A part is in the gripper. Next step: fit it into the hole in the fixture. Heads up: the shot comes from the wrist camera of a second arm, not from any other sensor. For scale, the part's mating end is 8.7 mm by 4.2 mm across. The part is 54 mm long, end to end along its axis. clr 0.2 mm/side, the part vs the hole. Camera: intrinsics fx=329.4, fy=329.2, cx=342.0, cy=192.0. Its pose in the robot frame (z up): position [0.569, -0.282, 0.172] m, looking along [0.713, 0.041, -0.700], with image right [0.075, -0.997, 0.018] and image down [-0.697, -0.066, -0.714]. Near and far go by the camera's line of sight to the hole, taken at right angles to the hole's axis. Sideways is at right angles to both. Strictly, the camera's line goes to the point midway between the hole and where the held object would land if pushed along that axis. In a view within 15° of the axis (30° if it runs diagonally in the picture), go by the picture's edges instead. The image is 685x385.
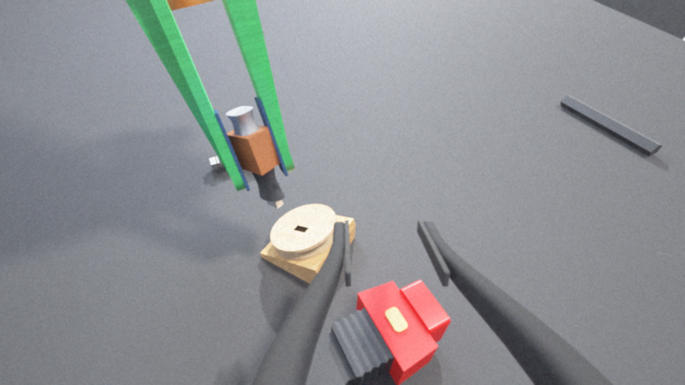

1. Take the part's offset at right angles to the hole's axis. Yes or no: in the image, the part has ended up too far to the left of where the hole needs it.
Yes

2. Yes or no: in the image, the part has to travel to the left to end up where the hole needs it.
No

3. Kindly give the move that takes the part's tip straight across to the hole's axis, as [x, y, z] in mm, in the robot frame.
[4.6, -5.5, 1.0]

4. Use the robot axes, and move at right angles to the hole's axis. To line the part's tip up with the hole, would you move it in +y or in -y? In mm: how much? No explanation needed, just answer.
5.5 mm -y

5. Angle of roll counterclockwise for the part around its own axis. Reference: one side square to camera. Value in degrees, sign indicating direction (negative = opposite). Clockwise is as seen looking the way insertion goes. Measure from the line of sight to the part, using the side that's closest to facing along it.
29.6

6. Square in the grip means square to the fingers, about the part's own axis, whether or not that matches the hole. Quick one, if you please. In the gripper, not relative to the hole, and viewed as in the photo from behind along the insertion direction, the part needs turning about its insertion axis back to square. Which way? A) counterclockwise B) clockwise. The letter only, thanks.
B

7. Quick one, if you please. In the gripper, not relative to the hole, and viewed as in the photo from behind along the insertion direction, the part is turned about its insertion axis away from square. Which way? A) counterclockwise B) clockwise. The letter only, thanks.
A

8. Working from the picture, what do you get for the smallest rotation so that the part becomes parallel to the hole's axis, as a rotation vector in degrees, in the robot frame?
[-3, -2, 1]

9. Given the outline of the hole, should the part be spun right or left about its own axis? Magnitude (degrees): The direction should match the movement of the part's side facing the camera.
7.7 degrees right

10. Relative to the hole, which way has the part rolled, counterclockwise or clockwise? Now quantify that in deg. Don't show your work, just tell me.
7.7 degrees clockwise

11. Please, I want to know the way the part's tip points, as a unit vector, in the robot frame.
[-0.17, -0.23, -0.96]

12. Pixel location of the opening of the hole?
(301,228)

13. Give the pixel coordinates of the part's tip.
(275,204)

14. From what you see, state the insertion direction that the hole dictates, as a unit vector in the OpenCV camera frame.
[0.26, 0.79, 0.55]

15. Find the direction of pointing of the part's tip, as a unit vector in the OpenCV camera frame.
[0.20, 0.82, 0.54]

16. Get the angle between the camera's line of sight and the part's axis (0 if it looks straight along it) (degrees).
58.6

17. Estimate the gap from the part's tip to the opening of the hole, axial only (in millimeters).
23.5

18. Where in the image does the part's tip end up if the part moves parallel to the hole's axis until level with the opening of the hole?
(290,235)

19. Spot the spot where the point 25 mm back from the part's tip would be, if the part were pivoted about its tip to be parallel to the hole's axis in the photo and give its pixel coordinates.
(257,166)

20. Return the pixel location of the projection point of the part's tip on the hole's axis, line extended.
(287,197)
